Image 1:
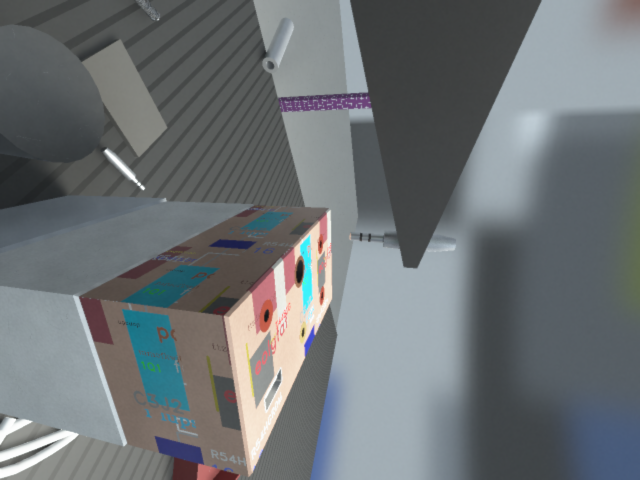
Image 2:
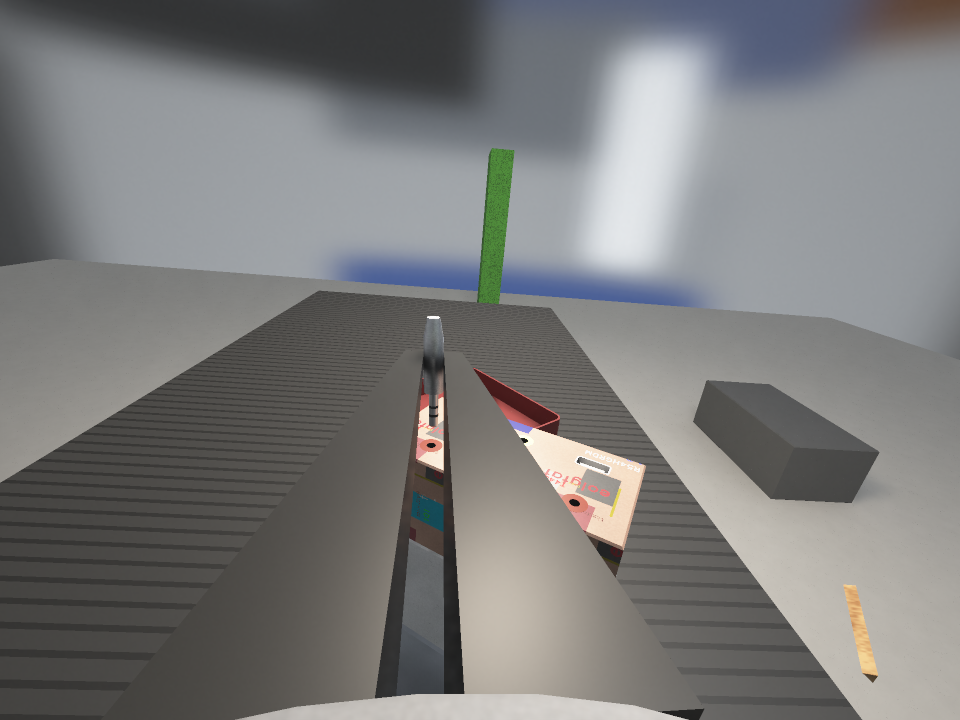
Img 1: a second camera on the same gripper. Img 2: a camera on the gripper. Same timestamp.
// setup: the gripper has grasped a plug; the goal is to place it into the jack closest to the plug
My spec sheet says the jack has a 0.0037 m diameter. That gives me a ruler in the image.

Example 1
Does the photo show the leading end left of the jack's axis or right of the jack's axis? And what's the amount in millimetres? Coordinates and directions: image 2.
right, 0.6 mm
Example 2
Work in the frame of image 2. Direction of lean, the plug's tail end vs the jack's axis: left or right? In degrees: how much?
left, 2.2 degrees
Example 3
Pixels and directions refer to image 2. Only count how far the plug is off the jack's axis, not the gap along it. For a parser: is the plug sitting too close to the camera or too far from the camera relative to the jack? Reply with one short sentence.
It is too close to the camera.
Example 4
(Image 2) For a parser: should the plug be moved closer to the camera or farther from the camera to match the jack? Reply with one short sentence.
It should be moved farther from the camera.
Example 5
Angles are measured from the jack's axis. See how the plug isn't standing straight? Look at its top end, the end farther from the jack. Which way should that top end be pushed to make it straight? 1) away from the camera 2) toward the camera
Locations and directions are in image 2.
2
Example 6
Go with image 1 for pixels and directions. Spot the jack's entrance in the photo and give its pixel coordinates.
[320, 244]
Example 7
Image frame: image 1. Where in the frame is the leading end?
[349, 236]
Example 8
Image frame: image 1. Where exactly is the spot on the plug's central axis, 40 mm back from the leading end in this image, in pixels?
[450, 244]
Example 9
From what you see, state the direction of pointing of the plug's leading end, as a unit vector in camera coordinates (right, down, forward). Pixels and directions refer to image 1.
[-0.98, -0.09, 0.16]
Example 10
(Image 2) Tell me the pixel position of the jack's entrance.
[431, 445]
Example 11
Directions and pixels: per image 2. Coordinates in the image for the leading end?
[433, 425]
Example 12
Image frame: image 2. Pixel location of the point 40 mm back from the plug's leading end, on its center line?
[433, 321]
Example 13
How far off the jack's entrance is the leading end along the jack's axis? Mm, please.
14.0 mm
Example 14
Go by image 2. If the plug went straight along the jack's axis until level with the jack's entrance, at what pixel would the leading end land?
[432, 456]
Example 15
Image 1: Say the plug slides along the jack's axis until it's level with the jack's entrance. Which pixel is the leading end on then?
[317, 234]
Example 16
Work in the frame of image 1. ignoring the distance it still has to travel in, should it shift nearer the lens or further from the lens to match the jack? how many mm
further from the lens, 6.5 mm
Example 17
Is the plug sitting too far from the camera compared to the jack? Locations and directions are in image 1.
No
